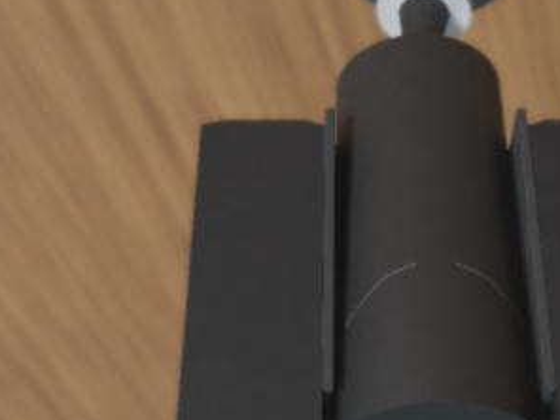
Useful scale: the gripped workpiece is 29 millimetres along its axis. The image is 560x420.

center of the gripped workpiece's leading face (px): (417, 89)
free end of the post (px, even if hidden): (421, 58)
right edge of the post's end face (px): (437, 59)
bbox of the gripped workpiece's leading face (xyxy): [336, 31, 500, 141]
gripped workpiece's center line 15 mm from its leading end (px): (427, 258)
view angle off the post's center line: 43.0°
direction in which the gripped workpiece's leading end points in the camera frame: [0.00, -0.74, 0.68]
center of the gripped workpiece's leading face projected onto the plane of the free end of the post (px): (419, 59)
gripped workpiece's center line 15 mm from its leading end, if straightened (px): (406, 250)

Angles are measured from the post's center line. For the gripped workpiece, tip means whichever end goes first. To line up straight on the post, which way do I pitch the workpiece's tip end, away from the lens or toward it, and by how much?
Away from the lens, 3.0°

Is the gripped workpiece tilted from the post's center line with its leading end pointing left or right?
left

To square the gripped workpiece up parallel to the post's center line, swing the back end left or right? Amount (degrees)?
5.2° left
